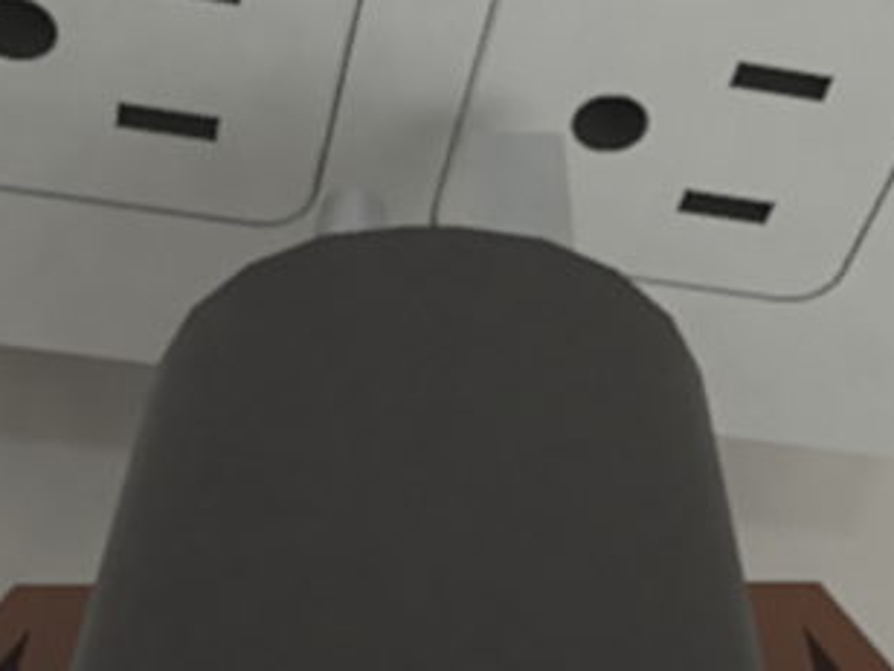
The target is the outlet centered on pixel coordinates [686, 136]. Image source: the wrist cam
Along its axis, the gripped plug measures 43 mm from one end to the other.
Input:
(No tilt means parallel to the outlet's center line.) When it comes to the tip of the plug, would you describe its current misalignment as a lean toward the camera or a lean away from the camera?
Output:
Away
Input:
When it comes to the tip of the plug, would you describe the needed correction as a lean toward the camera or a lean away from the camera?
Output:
Toward
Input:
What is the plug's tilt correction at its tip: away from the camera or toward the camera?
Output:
The tip needs 6° toward the camera.
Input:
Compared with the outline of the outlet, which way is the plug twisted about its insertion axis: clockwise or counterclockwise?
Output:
It's twisted counterclockwise.
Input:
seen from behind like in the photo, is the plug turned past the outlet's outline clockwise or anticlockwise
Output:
anticlockwise
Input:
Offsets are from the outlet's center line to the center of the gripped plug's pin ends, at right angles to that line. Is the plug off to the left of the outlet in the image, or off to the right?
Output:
It's off to the left.
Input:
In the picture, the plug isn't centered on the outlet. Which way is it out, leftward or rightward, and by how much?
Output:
Leftward, 18.2 mm
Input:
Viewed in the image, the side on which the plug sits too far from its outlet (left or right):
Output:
Left
